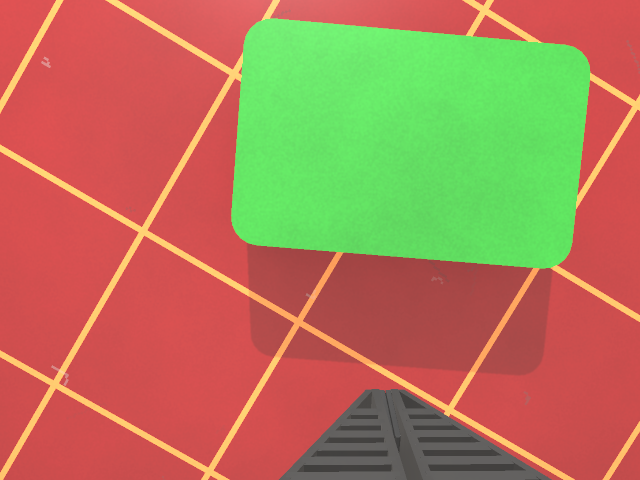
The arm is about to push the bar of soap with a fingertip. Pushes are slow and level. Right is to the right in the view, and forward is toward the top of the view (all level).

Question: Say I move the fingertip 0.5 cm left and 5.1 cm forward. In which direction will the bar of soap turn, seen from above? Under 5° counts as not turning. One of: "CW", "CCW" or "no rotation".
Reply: CW

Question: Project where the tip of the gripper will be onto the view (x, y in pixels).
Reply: (364, 203)

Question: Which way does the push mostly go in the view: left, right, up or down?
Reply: up

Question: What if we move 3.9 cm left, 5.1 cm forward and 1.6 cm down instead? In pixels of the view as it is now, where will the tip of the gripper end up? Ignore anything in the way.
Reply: (237, 205)

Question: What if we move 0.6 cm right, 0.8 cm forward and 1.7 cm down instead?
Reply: (395, 355)
